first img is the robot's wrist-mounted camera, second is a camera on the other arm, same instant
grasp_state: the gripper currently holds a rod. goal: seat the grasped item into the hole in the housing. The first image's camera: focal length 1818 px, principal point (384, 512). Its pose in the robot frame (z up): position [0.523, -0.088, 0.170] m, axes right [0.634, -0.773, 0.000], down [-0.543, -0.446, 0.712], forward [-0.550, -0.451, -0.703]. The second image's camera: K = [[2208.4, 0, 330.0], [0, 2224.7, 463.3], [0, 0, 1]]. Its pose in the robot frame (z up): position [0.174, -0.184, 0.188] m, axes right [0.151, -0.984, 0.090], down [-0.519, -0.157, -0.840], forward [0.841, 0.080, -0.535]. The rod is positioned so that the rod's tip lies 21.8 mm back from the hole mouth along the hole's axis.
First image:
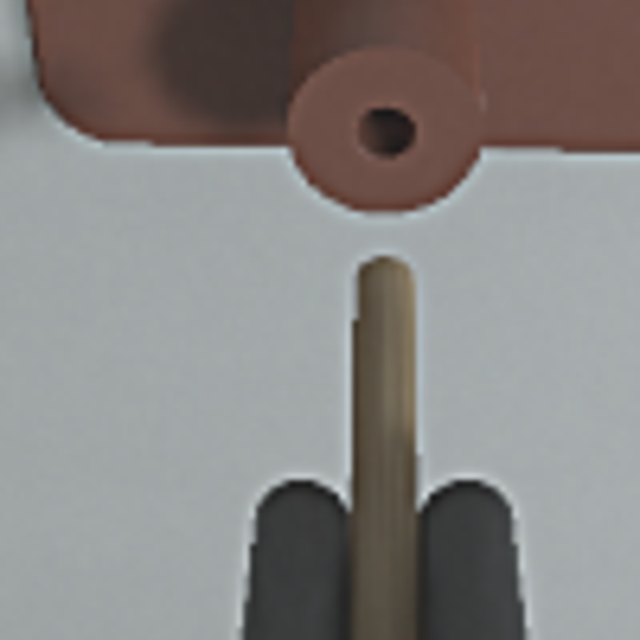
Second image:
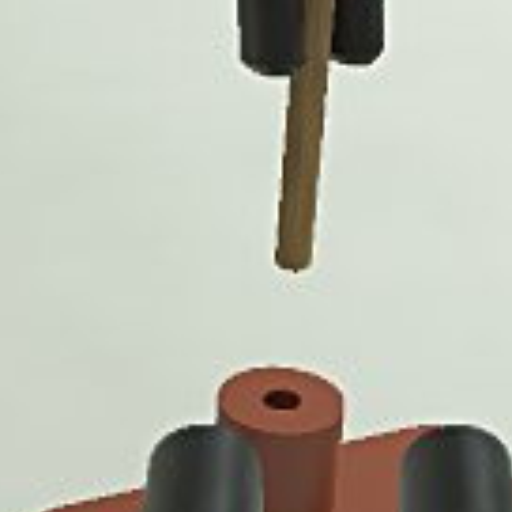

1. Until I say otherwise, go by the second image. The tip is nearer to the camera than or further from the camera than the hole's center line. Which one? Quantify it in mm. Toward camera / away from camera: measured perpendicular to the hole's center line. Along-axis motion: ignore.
0.0 mm
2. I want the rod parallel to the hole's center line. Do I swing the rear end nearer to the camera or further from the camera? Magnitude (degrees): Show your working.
If it were straight, the rod would be seen about 63° from end-on
It's seen about 63° from end-on
Its rear end leans 63 - 63 = 0°
Answer: 0°
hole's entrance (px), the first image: (385, 134)
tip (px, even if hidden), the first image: (384, 276)
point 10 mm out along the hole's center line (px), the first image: (385, 196)
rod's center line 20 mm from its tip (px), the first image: (384, 433)
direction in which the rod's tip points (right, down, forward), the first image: [0.00, -0.71, 0.71]
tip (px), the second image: (292, 265)
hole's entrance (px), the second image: (281, 399)
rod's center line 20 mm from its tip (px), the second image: (304, 132)
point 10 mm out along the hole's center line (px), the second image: (286, 339)
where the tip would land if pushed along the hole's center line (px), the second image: (280, 399)
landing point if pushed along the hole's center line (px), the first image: (384, 133)
